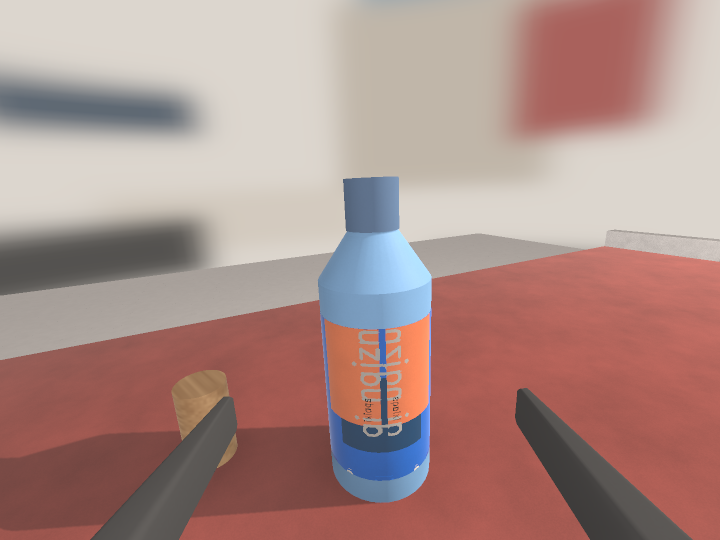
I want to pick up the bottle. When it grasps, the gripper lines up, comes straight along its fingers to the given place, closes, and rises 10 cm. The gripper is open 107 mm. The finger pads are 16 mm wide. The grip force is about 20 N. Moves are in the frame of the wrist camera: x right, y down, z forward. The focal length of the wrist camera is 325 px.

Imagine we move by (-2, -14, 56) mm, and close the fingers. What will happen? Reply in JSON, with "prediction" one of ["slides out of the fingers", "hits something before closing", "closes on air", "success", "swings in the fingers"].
{"prediction": "success"}
